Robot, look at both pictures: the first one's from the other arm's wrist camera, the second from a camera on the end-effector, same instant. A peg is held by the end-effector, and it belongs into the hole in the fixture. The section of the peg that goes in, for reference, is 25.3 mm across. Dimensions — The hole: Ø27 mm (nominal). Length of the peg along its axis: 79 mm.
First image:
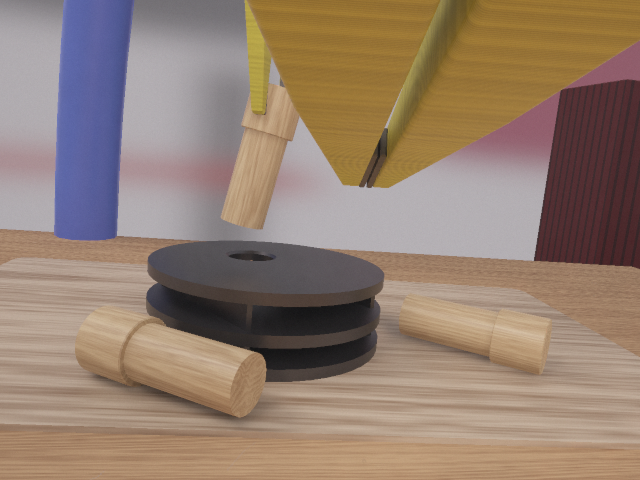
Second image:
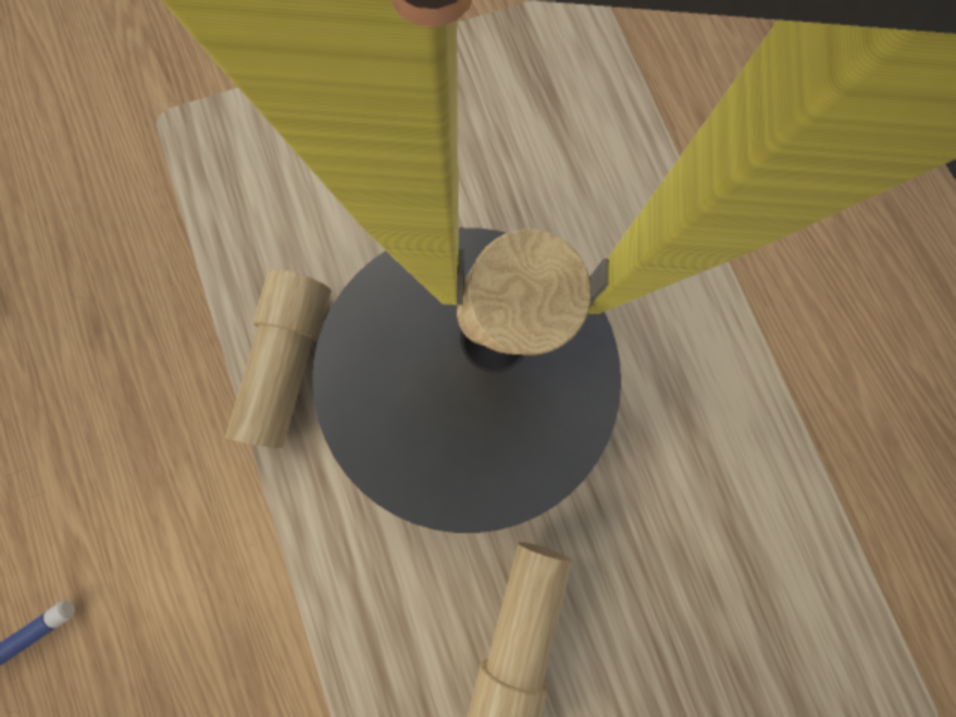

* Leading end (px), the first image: [241, 222]
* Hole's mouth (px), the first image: [251, 255]
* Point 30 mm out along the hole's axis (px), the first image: [254, 205]
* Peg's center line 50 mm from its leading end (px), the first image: [265, 139]
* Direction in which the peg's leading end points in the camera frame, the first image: [-0.29, 0.95, 0.13]
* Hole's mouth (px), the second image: [494, 338]
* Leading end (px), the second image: [489, 313]
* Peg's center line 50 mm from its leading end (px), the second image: [510, 302]
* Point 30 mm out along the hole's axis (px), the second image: [500, 321]
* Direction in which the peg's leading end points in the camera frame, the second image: [-0.11, -0.02, 0.99]
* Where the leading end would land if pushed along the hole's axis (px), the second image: [486, 324]
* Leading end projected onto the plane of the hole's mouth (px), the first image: [239, 255]
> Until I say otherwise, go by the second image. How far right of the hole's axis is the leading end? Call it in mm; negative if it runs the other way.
-3.5
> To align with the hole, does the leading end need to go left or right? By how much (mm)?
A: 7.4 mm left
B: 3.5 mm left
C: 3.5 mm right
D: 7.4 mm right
C
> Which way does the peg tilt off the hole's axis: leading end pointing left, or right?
Left
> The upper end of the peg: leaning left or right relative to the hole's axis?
Right
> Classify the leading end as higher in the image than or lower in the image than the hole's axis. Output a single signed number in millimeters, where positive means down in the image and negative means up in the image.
-5.9
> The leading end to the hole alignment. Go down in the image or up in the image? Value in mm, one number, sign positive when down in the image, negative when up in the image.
5.9
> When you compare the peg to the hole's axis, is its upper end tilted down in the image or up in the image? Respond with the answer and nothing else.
Down
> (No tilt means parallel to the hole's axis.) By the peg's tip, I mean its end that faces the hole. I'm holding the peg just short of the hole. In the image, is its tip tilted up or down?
Up
